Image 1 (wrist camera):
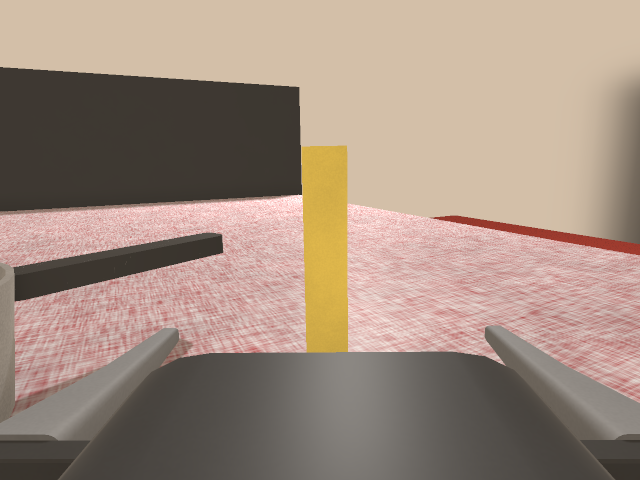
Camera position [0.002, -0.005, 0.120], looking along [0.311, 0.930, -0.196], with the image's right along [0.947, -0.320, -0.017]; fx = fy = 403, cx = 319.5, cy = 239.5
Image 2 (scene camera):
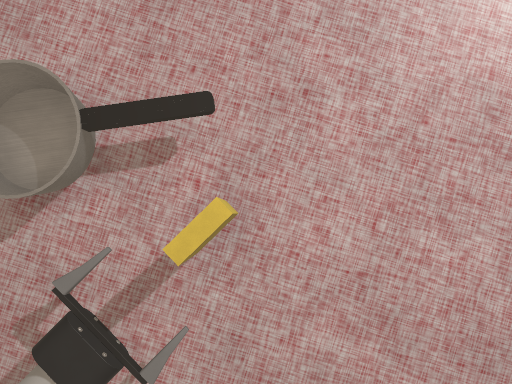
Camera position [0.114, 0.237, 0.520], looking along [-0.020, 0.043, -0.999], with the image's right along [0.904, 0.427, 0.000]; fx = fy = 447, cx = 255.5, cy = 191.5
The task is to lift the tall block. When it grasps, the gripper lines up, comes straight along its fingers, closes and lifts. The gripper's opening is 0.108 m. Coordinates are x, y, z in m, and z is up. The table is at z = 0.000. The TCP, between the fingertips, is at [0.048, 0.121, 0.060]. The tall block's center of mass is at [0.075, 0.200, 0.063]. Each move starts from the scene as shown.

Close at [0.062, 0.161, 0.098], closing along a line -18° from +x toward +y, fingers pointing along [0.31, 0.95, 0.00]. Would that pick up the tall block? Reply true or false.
false

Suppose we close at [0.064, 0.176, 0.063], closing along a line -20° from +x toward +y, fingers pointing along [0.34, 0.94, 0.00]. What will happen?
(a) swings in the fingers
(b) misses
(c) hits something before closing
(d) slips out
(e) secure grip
e

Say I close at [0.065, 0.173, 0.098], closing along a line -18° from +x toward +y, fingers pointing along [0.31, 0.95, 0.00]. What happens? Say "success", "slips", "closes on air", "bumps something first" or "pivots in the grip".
success

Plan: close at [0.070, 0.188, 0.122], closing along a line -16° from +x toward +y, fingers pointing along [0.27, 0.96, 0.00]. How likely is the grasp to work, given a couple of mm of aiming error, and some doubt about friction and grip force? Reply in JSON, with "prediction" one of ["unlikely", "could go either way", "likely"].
{"prediction": "likely"}

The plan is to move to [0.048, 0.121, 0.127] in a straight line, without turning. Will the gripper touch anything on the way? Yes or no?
No

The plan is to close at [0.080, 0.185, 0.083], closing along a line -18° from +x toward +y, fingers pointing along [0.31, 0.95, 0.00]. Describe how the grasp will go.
It's held firmly, and lifts cleanly.

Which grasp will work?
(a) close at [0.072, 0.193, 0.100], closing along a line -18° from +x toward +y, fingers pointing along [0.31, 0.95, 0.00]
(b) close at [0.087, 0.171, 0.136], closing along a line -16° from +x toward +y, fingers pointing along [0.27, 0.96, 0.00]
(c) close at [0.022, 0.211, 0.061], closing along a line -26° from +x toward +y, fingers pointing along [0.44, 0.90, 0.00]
(a)

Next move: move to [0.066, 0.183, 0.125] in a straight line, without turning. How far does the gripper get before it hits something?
All the way

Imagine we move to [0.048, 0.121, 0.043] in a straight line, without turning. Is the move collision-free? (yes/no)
yes
